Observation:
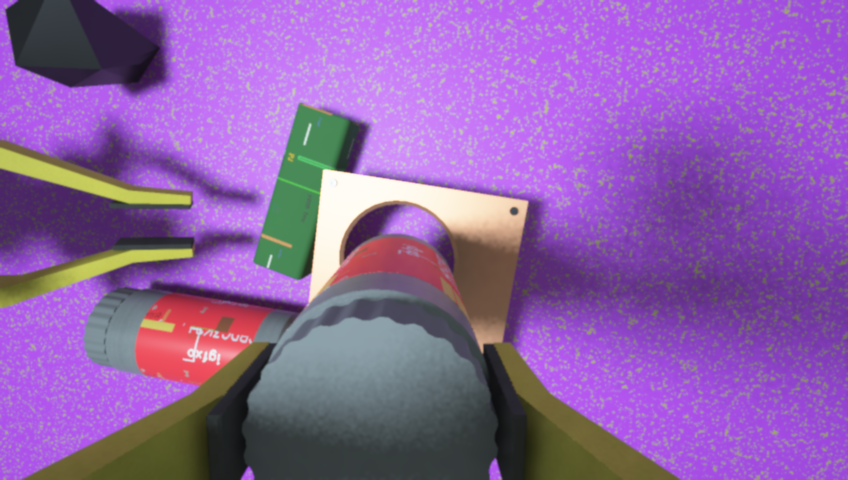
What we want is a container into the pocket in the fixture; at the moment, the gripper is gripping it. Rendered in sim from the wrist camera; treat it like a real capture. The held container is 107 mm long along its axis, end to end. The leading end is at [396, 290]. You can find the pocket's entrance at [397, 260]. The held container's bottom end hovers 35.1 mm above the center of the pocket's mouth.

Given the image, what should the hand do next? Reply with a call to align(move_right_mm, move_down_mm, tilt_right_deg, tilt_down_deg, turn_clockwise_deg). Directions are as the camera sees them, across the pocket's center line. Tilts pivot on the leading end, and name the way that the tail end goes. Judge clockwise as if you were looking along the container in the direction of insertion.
align(-5.5, -5.3, -8, 0, 0)
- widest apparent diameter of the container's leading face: 106 px
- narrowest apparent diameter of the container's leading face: 103 px
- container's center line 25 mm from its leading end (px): [393, 307]
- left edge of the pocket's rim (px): [342, 259]
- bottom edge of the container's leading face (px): [396, 341]
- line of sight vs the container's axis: 14°
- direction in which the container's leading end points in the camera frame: [-0.02, -0.14, 0.99]
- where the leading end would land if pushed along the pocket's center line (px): [409, 272]
